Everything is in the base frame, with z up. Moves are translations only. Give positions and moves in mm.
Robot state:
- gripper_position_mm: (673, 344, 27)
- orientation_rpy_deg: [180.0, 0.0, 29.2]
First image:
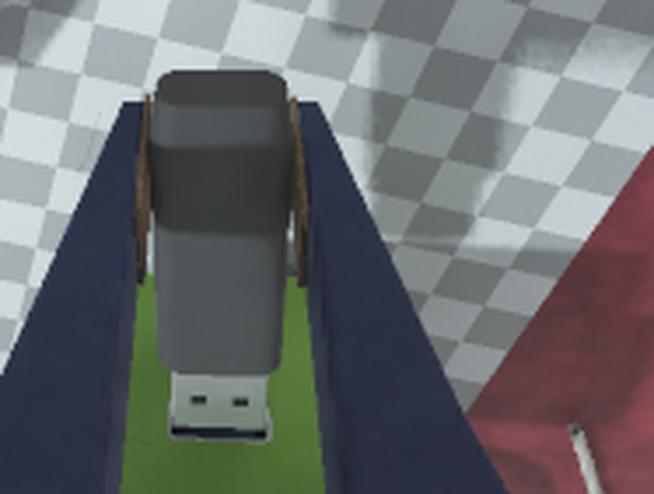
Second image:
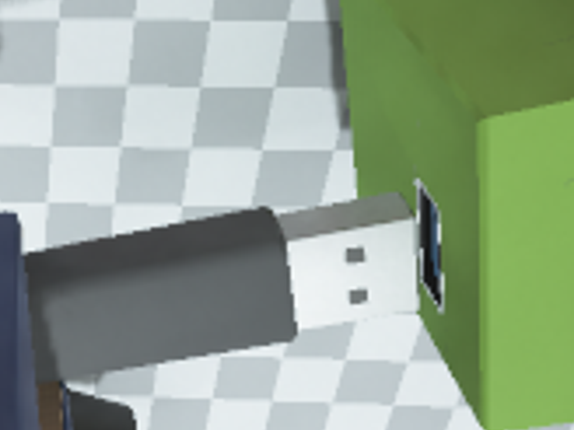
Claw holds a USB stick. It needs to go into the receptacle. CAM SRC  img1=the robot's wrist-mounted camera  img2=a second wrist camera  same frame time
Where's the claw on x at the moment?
673 mm

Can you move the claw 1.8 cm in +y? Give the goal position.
(673, 362, 27)

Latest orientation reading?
[180.0, 0.0, 29.2]
